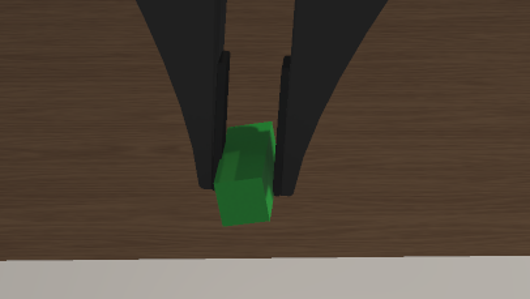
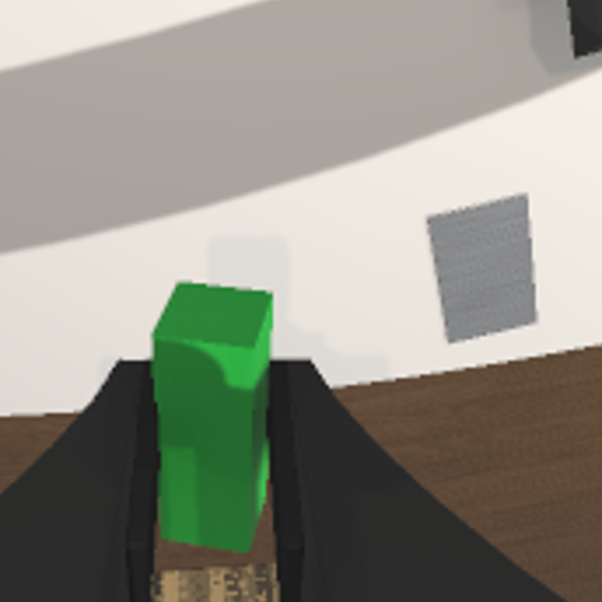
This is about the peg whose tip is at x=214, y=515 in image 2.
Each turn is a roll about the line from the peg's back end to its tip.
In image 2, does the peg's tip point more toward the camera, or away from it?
Away
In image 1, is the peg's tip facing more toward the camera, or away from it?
Toward
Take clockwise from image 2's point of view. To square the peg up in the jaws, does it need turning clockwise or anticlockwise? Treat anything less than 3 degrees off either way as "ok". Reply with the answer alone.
Anticlockwise
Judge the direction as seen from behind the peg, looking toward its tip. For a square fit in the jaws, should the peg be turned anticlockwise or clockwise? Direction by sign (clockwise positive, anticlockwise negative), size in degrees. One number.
-13
